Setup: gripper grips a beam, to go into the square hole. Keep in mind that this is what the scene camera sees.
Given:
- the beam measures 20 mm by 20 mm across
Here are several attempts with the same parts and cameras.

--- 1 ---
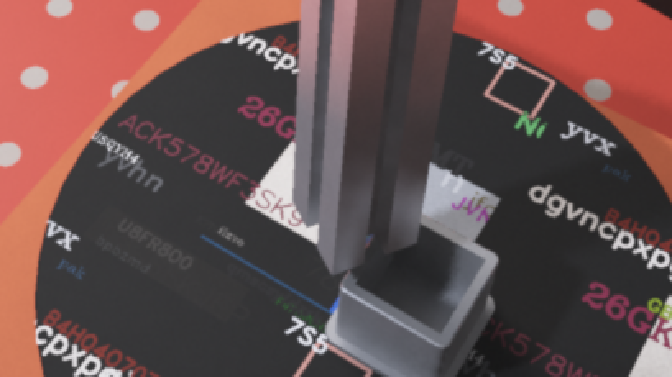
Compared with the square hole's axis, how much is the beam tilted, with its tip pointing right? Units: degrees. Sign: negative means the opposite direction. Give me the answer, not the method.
1.1

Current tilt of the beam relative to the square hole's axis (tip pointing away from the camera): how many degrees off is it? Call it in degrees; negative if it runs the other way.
-1.6
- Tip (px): (353, 221)

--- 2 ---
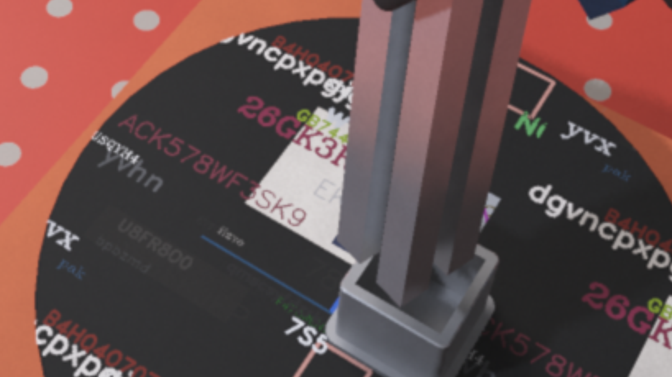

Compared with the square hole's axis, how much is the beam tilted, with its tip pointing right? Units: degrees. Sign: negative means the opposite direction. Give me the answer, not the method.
1.3

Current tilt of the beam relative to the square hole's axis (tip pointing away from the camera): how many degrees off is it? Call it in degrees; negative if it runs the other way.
-5.8
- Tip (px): (405, 249)

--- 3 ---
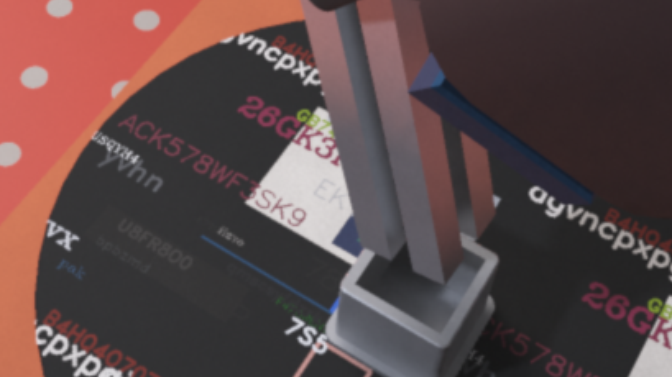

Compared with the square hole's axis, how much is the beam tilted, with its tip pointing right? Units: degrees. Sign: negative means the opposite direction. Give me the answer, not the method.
14.3

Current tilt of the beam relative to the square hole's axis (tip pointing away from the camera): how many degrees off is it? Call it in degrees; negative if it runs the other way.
-4.5
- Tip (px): (428, 230)
